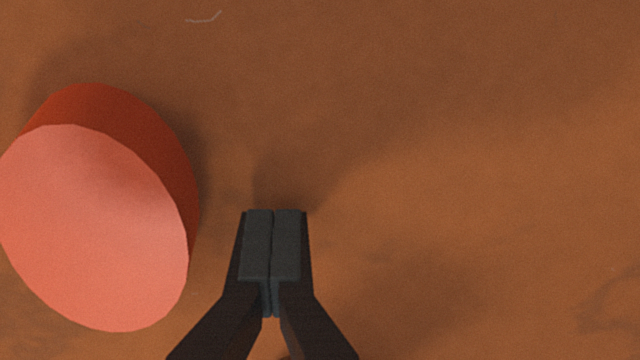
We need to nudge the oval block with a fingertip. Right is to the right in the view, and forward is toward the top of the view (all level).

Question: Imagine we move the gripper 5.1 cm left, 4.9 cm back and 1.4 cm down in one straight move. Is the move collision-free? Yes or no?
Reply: No

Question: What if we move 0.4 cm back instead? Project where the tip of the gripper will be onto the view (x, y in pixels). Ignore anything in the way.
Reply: [276, 237]
